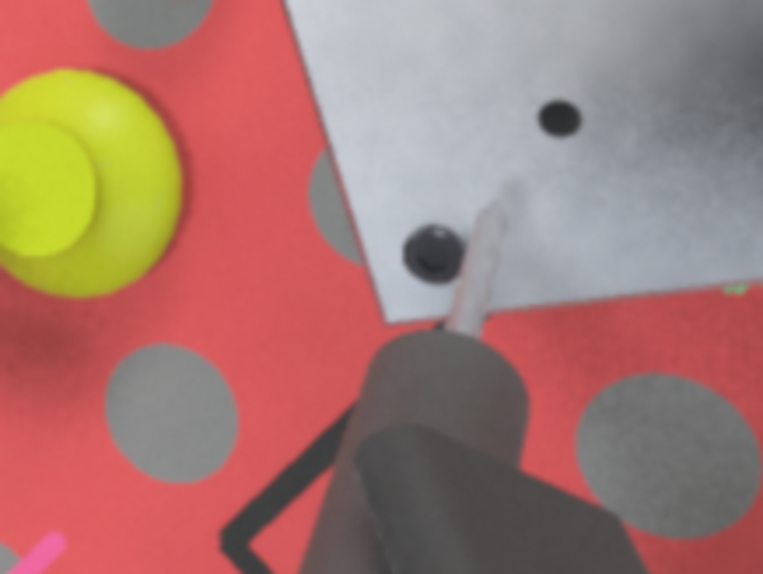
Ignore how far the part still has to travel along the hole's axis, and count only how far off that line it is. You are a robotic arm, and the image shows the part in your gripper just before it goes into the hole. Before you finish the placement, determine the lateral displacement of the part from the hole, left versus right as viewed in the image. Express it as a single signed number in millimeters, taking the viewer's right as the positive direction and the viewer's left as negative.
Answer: -1.6 mm
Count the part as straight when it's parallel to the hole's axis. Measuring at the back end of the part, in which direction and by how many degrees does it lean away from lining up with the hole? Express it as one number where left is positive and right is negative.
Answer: -3°
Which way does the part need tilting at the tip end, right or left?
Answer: Right
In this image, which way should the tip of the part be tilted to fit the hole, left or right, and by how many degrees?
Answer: Right, 3 degrees
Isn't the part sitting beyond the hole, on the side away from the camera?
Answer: Yes
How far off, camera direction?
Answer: 3.0 mm too far from the camera.
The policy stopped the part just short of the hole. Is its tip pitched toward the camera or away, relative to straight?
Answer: Its tip is pitched toward the camera.
